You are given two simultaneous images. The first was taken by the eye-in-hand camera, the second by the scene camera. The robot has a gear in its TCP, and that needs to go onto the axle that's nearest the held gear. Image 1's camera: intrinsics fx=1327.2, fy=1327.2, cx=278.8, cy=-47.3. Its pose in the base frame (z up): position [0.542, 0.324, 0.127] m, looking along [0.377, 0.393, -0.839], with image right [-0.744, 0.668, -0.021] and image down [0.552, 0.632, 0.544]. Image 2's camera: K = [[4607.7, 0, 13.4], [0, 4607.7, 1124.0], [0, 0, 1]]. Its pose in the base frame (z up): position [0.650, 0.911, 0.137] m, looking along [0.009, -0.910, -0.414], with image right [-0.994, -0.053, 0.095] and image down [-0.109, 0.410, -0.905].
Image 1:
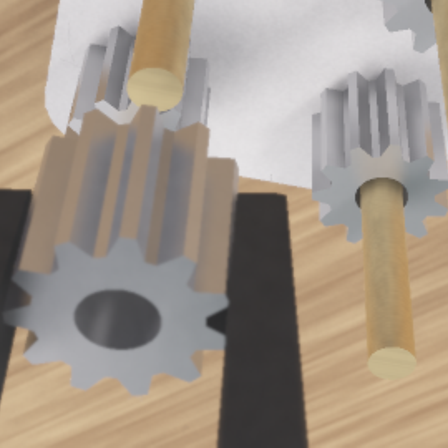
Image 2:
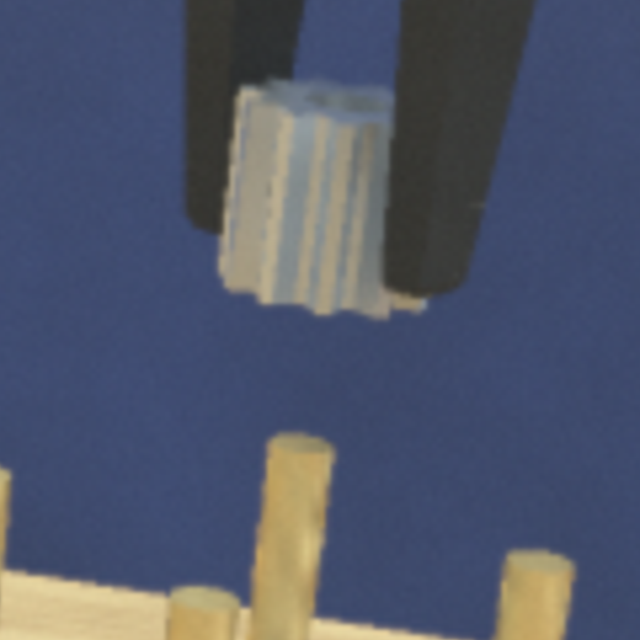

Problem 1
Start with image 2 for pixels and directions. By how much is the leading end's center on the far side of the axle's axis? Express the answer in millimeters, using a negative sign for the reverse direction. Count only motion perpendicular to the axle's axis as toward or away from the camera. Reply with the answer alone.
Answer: 0.3

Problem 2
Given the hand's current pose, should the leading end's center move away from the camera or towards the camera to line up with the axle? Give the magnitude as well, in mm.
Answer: 0.3 mm towards

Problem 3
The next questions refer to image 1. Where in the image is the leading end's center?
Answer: (139, 183)

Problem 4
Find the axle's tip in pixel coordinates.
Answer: (154, 89)

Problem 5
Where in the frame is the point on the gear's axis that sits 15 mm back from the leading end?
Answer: (124, 277)

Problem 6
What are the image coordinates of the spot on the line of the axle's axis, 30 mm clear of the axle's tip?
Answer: (128, 257)

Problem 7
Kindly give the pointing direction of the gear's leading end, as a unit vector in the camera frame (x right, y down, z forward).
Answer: [0.02, -0.54, 0.84]

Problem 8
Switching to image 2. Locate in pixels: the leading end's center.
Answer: (324, 288)

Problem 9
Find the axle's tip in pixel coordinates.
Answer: (302, 444)

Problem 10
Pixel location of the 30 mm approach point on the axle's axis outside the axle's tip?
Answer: (334, 186)

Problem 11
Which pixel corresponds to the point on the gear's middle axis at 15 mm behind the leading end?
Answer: (341, 157)

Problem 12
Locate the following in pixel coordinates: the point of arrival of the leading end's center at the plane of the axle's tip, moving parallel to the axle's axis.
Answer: (305, 443)

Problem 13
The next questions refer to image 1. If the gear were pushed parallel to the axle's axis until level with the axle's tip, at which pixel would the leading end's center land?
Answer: (155, 87)

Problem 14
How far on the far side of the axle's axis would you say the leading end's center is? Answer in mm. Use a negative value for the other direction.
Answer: -0.4

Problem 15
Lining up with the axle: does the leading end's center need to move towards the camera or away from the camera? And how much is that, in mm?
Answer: 0.4 mm away
